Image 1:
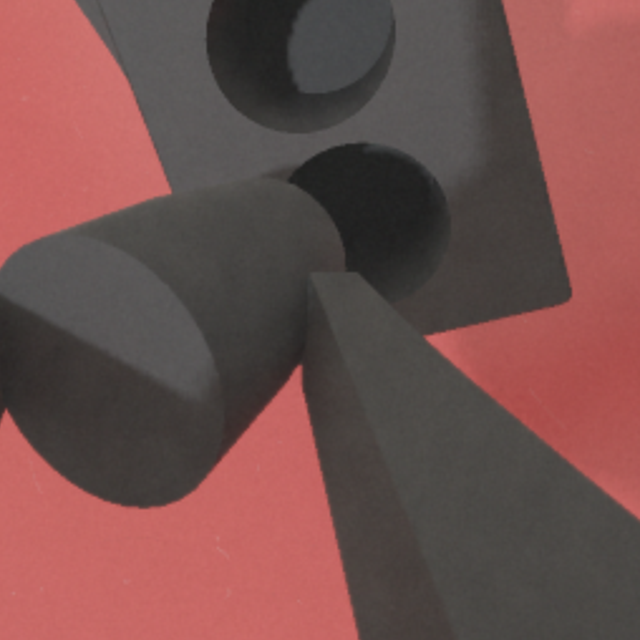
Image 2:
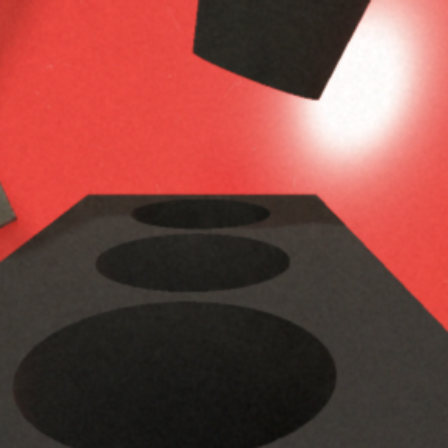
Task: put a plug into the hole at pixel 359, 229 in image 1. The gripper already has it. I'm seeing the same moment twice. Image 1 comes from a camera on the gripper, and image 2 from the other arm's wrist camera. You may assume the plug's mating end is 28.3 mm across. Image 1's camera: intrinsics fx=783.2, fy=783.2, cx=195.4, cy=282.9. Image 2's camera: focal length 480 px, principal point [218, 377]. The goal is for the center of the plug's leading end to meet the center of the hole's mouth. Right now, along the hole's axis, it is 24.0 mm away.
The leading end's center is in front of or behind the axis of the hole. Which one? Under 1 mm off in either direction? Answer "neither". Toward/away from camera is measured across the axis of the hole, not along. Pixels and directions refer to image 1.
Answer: In front
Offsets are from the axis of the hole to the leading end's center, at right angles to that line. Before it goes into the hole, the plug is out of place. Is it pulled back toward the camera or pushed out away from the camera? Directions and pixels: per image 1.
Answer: Pulled back
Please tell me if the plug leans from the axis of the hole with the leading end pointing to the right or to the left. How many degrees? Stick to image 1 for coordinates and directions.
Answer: Right, 19°
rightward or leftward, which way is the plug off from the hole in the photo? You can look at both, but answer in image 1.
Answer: leftward
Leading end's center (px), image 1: [268, 257]
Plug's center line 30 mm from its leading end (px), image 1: [148, 340]
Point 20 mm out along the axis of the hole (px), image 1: [355, 273]
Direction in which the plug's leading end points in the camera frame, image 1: [0.51, -0.33, 0.79]
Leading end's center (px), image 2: [257, 75]
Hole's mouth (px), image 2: [200, 212]
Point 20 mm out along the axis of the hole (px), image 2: [198, 102]
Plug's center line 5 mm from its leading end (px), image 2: [267, 41]
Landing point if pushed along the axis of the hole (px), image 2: [252, 220]
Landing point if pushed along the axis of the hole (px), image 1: [286, 207]
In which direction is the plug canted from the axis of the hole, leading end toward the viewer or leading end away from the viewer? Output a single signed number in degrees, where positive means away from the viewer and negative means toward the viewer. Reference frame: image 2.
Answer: 7
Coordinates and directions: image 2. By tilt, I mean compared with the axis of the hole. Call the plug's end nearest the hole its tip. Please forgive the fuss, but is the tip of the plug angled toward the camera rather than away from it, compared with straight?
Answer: No
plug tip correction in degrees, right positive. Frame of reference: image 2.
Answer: 17
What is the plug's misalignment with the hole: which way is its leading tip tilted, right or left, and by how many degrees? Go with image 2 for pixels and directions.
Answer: Left, 17 degrees
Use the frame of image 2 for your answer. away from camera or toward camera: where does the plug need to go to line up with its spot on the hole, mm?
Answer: away from camera, 7.1 mm
